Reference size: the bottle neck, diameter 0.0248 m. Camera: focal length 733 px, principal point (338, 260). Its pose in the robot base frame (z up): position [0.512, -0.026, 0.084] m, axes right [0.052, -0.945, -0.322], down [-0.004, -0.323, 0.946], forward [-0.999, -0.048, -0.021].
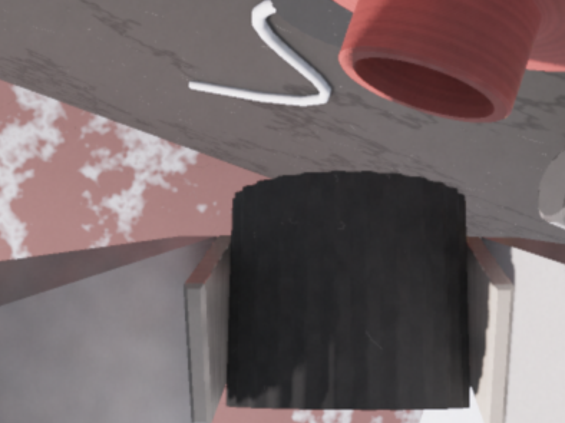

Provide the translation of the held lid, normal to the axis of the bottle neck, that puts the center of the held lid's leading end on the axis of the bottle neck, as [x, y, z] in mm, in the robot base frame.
[0.2, -4.6, 0.0]
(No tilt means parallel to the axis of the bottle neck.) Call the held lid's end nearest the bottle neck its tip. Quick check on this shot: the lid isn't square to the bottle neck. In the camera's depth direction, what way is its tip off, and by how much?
Away from the camera, 9°
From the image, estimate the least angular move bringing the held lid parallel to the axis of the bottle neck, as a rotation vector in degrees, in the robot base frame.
[-18, -10, 0]
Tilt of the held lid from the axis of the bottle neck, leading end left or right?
Left
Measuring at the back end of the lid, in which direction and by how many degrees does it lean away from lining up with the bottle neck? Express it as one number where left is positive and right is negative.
-18°
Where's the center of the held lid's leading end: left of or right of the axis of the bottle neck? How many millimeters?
Left, 4.6 mm
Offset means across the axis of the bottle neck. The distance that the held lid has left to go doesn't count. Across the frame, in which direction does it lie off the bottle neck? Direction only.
left
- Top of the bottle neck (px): (422, 89)
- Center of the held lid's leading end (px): (348, 203)
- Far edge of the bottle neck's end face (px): (414, 109)
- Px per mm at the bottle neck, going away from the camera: 2.0
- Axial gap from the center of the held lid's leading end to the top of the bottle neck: 18.2 mm
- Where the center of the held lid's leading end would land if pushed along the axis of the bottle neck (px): (391, 78)
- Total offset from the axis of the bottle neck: 4.6 mm
